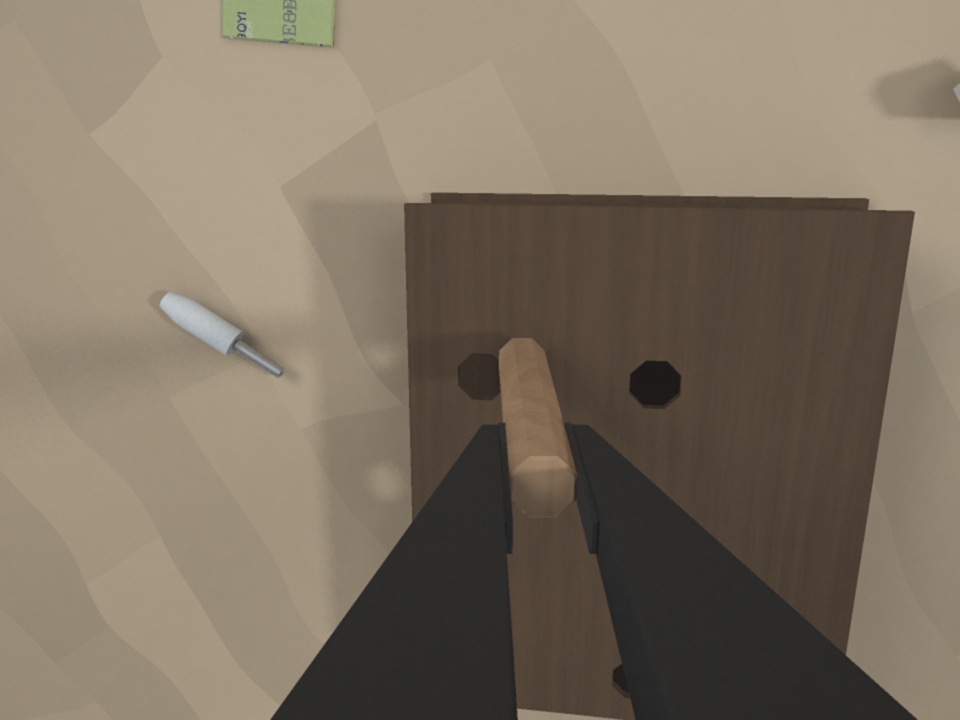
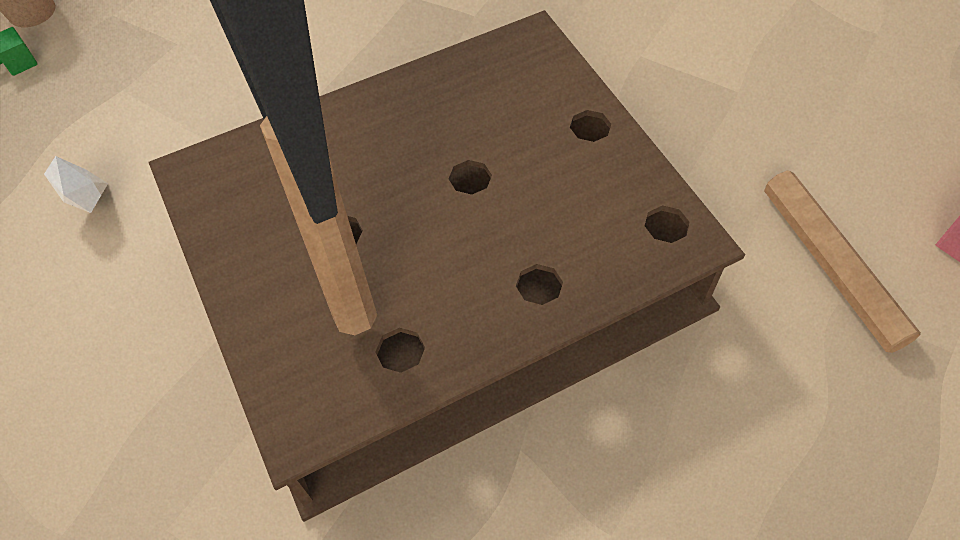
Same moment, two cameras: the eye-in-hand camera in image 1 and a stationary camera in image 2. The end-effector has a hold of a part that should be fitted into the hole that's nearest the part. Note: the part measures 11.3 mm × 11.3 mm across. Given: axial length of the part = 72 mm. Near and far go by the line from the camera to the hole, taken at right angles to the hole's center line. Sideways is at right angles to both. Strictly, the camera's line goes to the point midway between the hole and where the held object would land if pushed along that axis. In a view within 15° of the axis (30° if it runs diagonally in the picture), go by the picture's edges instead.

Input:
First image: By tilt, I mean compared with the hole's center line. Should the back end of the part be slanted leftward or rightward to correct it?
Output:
It should be slanted leftward.

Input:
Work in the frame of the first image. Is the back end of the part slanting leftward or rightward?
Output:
It slants rightward.

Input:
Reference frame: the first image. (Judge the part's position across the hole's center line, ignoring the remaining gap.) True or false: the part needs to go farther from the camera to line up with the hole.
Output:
True

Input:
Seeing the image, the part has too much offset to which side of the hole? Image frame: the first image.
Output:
The right

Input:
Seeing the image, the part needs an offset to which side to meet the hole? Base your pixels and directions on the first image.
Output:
The left
